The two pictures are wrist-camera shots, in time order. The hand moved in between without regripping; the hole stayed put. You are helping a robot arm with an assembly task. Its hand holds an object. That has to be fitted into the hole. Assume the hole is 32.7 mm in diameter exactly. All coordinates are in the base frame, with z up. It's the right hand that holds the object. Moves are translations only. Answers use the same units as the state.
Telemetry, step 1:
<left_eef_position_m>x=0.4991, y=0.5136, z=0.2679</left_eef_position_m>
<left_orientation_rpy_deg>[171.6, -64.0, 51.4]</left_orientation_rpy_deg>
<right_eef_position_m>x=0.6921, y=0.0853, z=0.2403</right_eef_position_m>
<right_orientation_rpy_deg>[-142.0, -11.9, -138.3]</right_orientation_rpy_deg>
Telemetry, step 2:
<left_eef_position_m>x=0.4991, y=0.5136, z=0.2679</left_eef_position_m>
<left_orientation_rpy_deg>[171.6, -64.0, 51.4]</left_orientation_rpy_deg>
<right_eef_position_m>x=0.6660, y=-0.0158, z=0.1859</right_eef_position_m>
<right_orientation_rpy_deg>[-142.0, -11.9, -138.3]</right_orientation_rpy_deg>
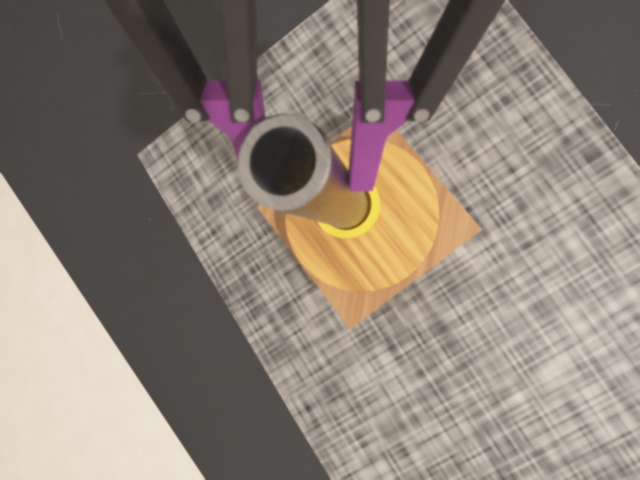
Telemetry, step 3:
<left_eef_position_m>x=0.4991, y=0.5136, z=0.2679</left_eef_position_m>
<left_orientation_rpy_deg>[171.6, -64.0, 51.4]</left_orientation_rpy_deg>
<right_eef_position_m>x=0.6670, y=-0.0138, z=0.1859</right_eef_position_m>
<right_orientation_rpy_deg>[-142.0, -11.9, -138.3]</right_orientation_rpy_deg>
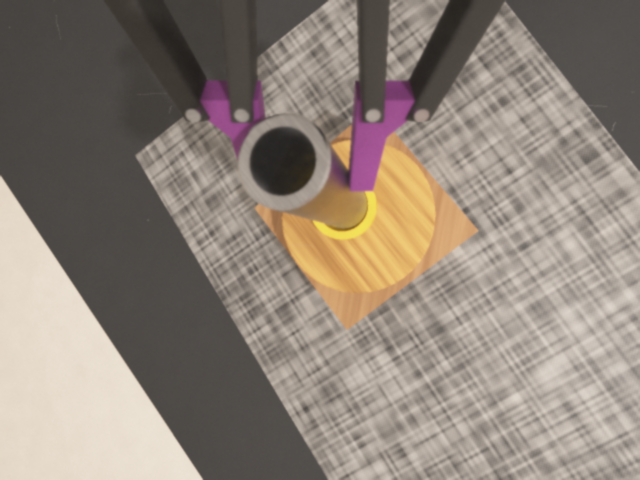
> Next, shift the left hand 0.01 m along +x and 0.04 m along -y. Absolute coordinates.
x=0.5091, y=0.4736, z=0.2679
